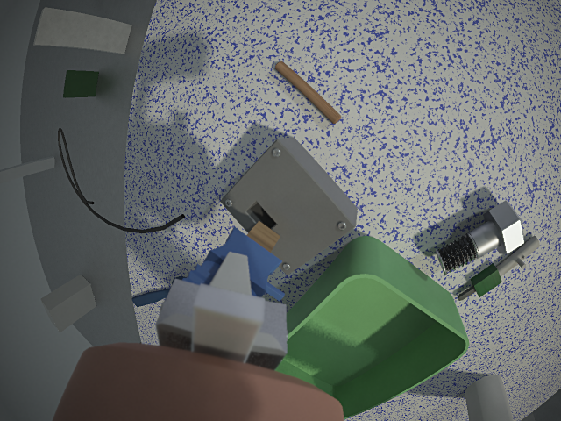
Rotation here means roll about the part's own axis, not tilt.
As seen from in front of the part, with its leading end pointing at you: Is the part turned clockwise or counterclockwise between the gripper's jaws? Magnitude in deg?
15 degrees counterclockwise

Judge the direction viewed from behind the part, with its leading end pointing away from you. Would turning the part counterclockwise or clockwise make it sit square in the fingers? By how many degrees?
15 degrees counterclockwise

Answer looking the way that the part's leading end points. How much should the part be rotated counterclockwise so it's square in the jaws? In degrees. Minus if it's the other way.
15
